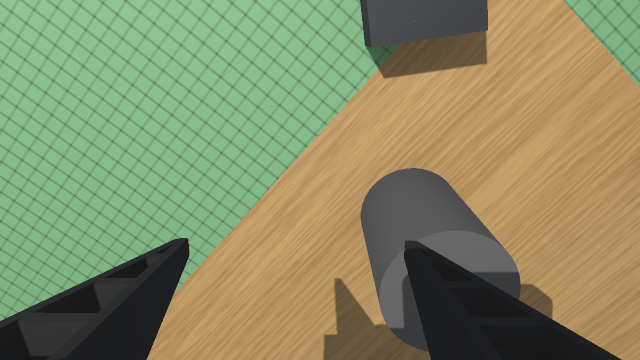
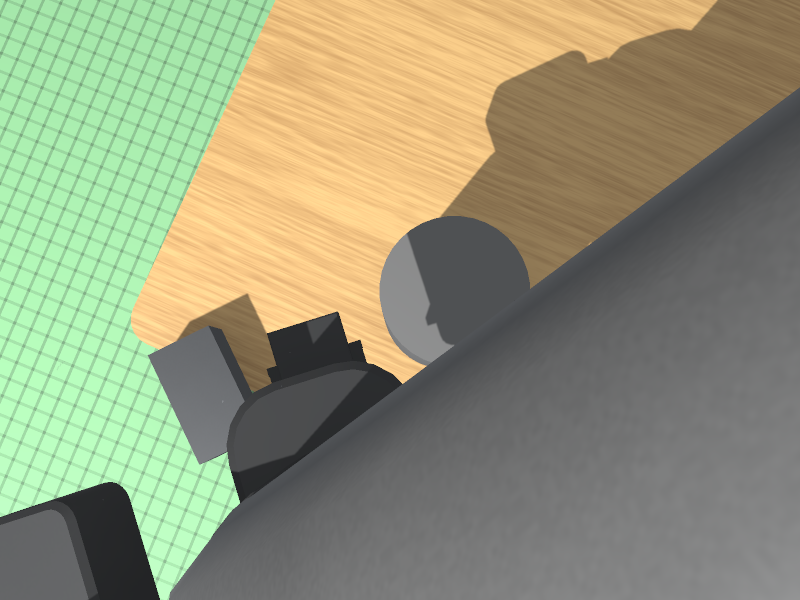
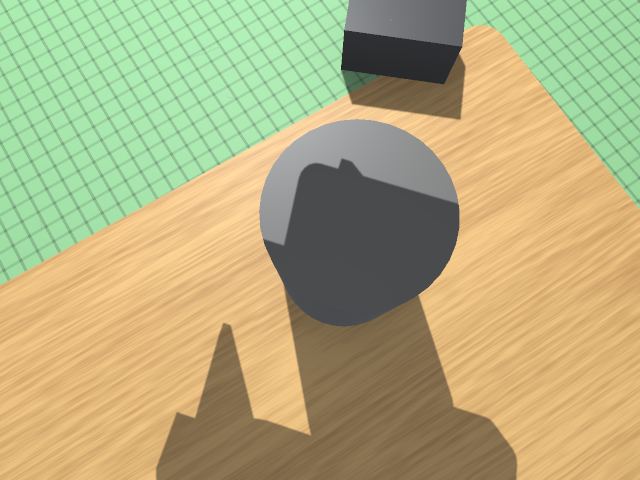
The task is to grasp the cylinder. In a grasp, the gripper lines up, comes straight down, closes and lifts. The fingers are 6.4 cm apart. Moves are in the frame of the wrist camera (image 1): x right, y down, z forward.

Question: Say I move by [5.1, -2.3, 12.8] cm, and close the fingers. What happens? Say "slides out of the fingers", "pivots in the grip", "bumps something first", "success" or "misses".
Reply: bumps something first

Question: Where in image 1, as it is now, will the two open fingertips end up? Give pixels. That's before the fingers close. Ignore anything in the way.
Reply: [341, 174] and [450, 175]

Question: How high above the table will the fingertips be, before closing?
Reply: 3.6 cm
